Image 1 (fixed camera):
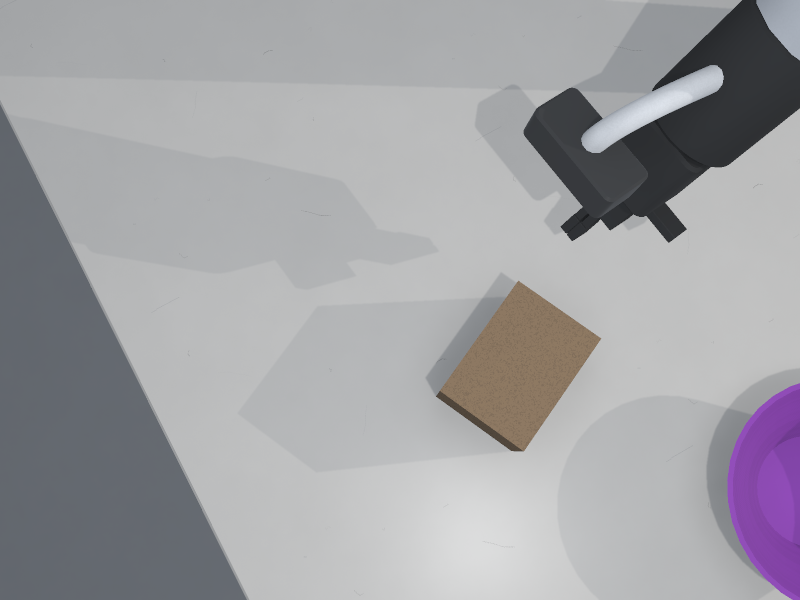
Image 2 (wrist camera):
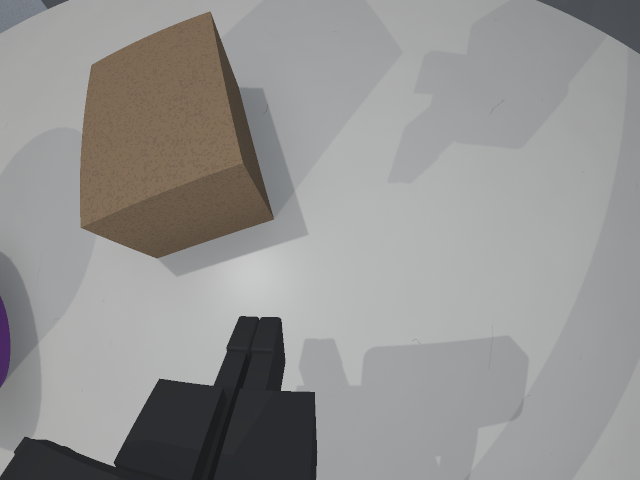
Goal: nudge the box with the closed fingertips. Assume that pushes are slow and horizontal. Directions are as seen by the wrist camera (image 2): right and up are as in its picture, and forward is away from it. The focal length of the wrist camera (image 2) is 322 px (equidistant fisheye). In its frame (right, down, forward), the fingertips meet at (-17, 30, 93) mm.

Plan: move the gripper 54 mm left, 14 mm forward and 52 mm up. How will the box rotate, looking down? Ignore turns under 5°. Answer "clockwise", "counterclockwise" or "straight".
clockwise
